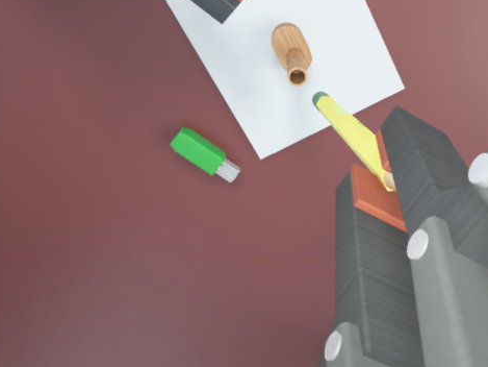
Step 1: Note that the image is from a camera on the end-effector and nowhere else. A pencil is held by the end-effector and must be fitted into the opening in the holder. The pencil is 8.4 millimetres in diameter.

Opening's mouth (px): (297,77)
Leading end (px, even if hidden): (320,99)
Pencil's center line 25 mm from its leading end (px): (330,109)
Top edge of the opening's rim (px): (297,69)
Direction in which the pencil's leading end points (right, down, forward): [-0.20, -0.18, 0.96]
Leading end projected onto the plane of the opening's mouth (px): (314,74)

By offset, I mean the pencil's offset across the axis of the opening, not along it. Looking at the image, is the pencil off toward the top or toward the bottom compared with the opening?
It's off toward the top of the image.

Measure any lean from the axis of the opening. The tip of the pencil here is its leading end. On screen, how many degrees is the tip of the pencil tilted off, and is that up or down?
7°, down

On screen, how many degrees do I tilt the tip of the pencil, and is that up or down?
7°, up
